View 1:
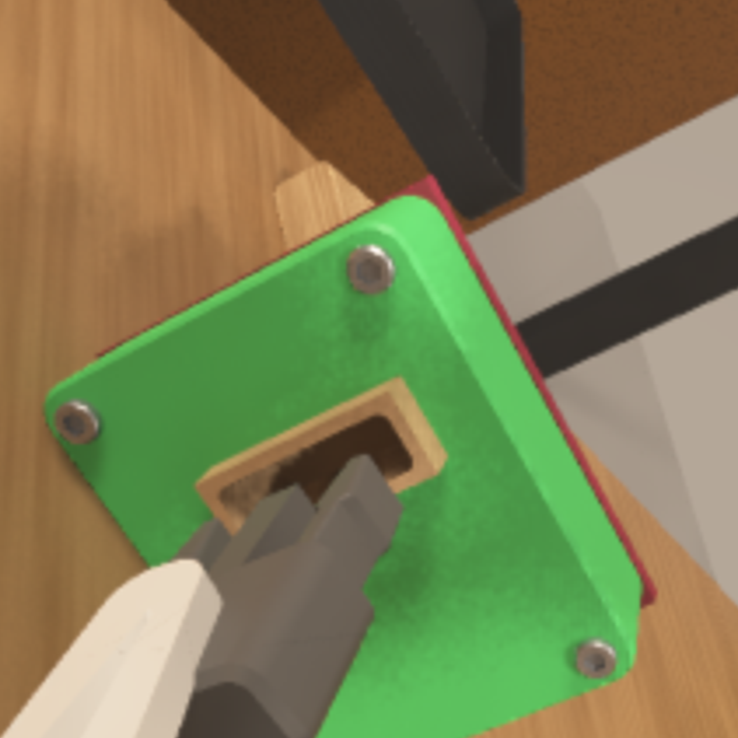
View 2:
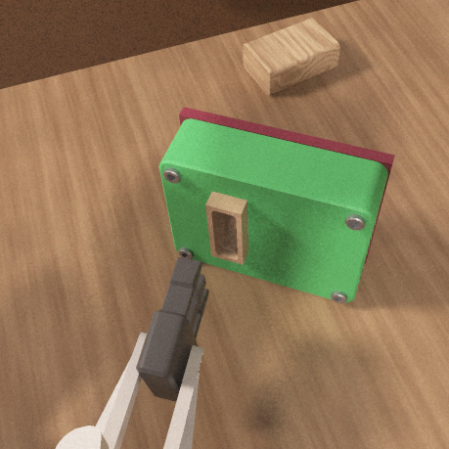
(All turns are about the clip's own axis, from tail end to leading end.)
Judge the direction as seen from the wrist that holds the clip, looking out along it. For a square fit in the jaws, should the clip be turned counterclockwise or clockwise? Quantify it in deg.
10 degrees clockwise
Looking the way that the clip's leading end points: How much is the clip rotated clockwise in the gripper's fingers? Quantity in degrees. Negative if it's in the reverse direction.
-10
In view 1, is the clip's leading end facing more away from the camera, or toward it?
Away
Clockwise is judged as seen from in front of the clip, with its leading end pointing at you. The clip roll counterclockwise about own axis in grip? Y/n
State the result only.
No
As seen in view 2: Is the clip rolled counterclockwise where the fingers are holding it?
Yes
